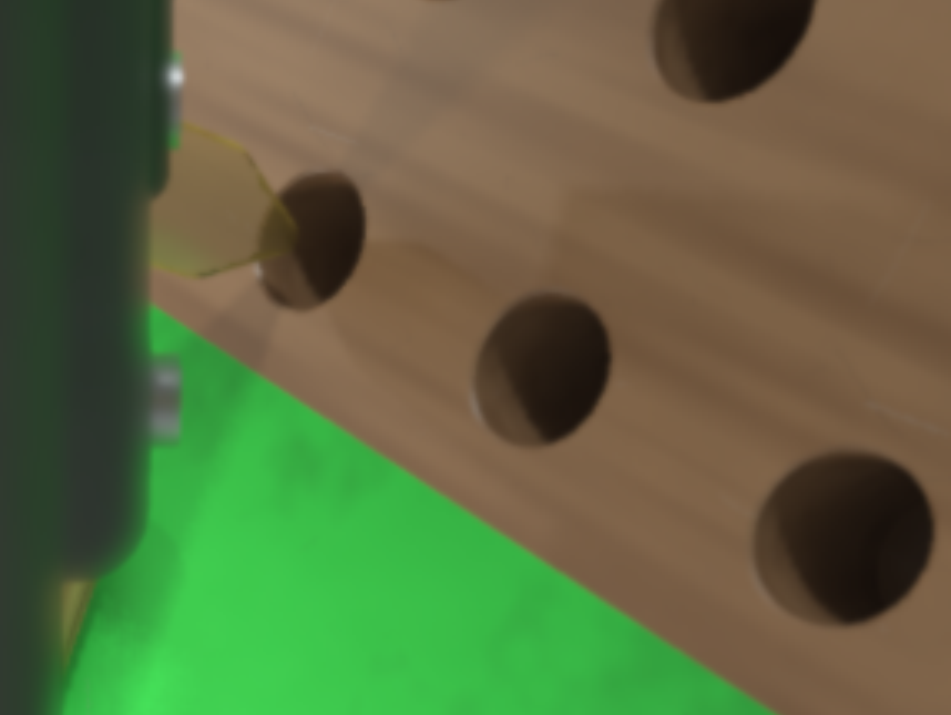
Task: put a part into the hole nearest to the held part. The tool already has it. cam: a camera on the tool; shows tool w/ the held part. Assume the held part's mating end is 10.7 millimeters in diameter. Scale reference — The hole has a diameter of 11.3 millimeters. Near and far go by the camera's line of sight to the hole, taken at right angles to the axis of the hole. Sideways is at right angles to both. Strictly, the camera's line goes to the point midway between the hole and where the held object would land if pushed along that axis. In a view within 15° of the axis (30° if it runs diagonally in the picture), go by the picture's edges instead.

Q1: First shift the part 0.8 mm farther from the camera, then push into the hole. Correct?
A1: Not yet. That move goes the wrong way. Shift the part 0.8 mm closer to the camera. Then push it straight in.
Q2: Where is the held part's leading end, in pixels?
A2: (285, 237)
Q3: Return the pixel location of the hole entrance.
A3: (308, 241)
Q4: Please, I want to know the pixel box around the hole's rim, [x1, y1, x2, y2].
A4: [256, 171, 363, 309]
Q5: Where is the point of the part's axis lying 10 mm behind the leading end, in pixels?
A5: (204, 208)
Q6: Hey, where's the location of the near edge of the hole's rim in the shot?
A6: (357, 258)
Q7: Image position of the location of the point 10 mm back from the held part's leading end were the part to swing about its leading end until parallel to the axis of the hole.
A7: (203, 208)
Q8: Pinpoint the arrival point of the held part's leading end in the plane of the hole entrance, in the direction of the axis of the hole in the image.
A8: (300, 242)
